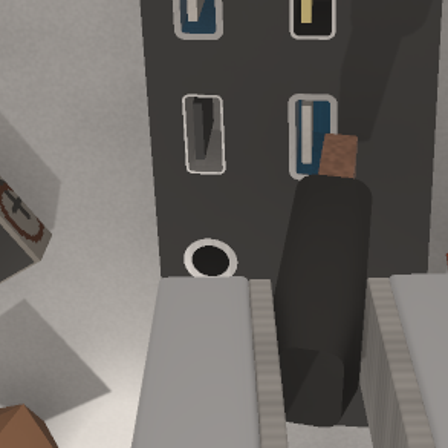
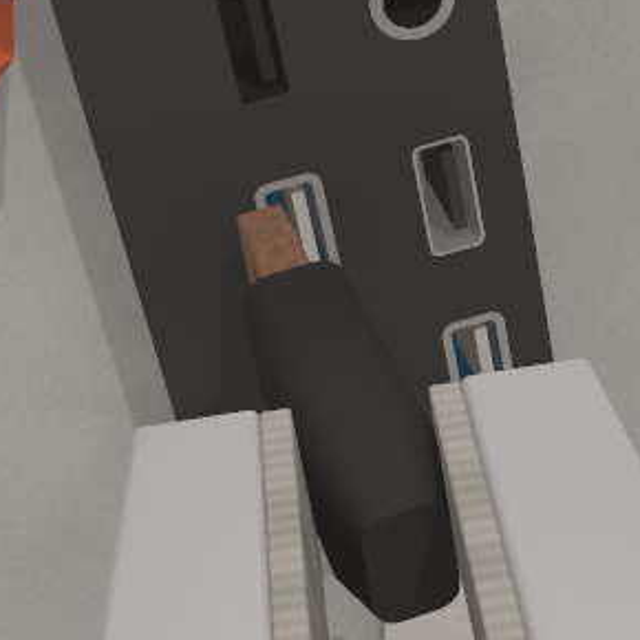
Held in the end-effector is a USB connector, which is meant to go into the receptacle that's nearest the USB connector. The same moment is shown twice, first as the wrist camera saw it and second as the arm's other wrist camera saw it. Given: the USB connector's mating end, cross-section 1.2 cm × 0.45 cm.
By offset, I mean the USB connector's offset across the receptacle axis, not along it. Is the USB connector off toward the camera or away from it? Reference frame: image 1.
away

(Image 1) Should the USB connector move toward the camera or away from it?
toward

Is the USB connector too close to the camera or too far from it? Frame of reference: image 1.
Too far

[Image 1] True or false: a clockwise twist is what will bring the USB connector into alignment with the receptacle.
False

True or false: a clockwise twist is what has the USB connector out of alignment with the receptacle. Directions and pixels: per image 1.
True

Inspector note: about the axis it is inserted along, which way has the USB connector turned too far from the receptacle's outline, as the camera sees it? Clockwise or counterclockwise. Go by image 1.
clockwise

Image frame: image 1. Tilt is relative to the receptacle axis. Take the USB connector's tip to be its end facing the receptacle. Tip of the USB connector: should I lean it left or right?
Left.

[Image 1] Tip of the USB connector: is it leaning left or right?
Right.

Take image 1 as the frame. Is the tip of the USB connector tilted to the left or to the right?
The tip is tilted to the right.

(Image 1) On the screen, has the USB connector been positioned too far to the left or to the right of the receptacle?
It has been positioned too far to the right.
